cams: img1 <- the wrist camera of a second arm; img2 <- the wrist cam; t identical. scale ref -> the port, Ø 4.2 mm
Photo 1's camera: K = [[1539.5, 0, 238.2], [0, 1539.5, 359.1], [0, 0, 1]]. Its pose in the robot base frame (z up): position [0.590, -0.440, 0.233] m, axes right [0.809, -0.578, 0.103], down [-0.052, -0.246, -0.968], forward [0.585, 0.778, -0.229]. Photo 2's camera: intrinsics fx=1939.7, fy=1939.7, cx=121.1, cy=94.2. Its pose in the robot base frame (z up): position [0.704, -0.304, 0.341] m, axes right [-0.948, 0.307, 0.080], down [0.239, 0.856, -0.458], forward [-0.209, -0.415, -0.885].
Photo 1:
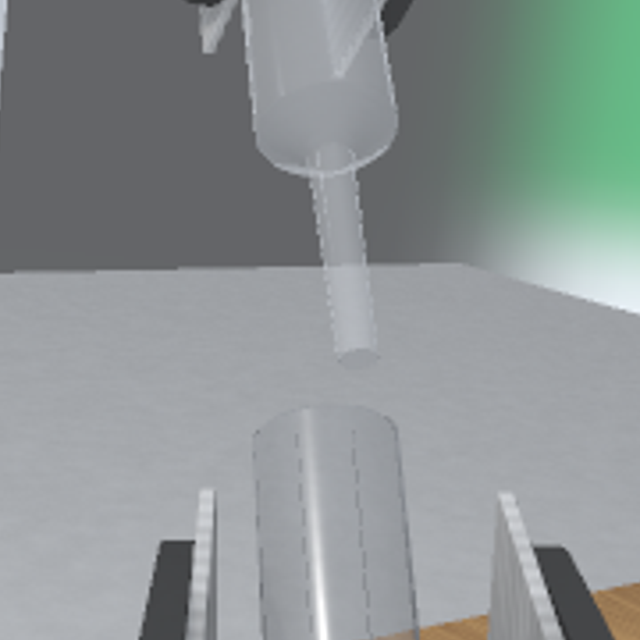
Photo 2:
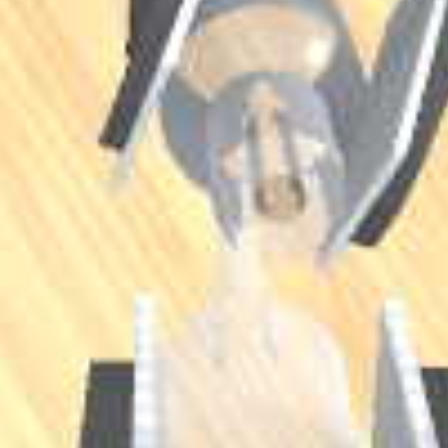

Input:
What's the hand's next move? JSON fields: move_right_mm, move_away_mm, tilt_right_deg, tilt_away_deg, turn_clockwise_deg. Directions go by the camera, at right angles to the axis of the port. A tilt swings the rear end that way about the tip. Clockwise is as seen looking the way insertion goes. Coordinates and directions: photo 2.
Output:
{"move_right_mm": 3.7, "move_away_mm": -0.2, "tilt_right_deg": 0, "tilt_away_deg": -4, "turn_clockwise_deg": 0}
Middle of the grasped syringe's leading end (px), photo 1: (358, 359)
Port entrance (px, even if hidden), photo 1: (325, 434)
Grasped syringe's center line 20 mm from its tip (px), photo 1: (330, 159)
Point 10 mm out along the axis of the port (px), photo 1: (316, 317)
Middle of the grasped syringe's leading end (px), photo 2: (236, 237)
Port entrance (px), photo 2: (279, 199)
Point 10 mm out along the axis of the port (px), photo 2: (286, 240)
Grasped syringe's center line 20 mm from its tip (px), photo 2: (246, 358)
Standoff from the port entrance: 7.2 mm
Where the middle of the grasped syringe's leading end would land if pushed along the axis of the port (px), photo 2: (233, 207)
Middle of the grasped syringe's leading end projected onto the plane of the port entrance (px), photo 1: (365, 444)
